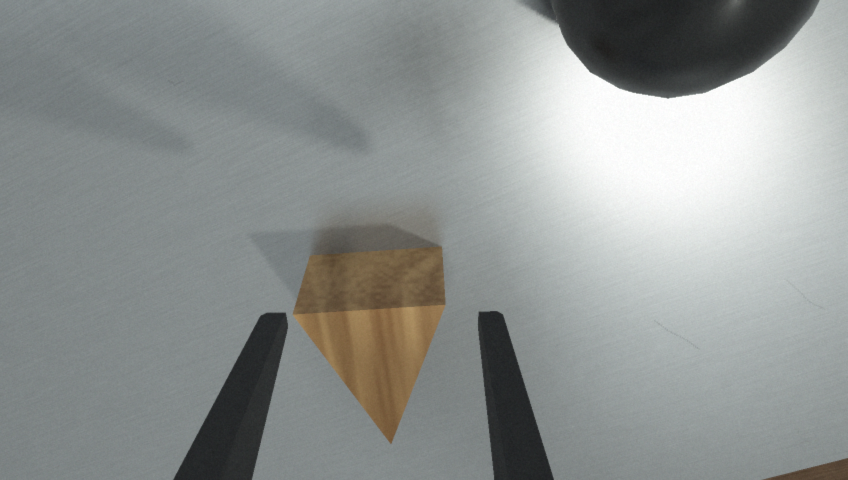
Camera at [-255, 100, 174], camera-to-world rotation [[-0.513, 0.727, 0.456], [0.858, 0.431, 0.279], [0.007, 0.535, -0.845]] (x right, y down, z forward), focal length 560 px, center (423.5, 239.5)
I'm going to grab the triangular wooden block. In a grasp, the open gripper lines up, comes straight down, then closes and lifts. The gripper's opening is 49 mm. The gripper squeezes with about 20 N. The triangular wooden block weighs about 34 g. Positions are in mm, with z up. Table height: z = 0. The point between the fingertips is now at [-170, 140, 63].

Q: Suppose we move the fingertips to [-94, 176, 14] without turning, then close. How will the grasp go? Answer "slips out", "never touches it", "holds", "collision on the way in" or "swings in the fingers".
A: holds
